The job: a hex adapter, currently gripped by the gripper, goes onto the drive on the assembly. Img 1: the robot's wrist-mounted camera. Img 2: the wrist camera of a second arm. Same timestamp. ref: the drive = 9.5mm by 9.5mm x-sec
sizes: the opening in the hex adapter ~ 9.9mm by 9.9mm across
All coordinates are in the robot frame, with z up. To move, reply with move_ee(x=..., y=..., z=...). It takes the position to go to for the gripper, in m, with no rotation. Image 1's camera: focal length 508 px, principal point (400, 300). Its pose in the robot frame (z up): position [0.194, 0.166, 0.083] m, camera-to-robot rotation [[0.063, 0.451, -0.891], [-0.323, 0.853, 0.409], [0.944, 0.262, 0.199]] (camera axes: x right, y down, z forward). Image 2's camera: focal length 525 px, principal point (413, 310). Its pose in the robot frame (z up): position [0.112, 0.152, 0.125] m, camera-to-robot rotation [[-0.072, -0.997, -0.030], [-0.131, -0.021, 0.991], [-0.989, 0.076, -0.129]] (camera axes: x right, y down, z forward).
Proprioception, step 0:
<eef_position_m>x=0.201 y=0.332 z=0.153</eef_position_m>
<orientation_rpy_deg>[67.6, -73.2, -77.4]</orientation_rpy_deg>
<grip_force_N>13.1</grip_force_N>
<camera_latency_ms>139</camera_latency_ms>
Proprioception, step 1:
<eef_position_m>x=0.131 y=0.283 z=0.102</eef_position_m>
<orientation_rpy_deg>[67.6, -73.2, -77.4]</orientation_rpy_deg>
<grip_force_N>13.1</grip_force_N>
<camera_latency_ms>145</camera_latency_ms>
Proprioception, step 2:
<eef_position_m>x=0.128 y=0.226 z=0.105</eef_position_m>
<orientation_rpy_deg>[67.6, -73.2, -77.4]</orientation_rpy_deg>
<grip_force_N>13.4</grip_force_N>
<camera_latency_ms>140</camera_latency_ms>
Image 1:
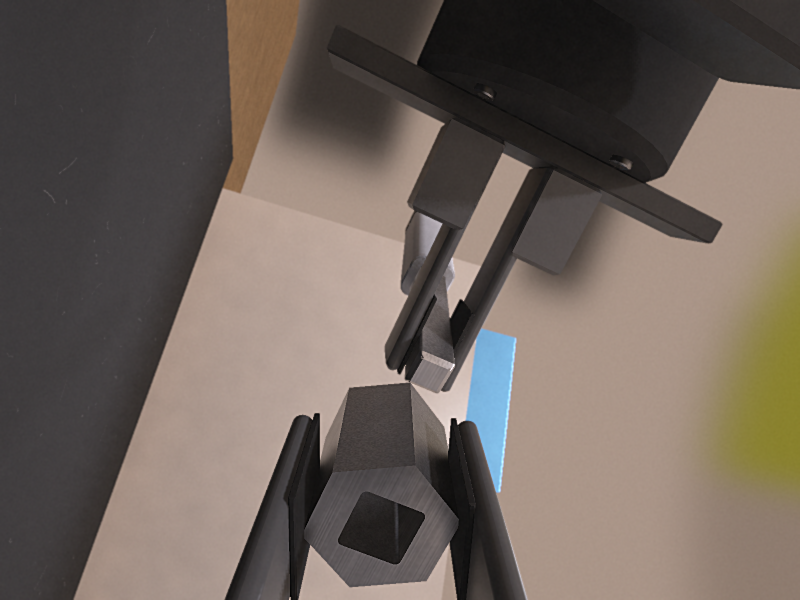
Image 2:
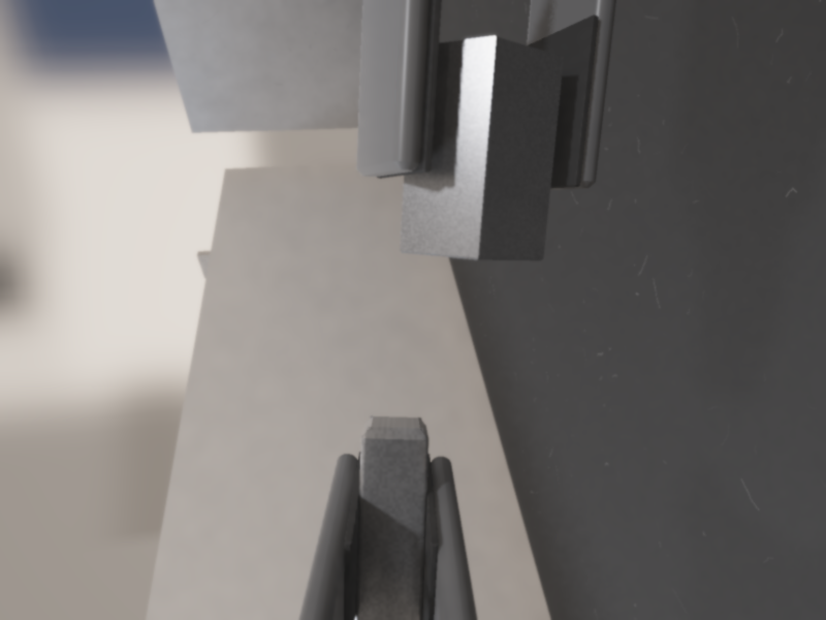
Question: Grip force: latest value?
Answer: 13.4 N

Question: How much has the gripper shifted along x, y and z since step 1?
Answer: x=-0.003 y=-0.057 z=0.003

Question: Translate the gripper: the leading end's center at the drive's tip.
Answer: move_ee(x=0.104, y=0.226, z=0.117)

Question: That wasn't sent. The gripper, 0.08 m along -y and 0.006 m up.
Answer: move_ee(x=0.128, y=0.146, z=0.111)
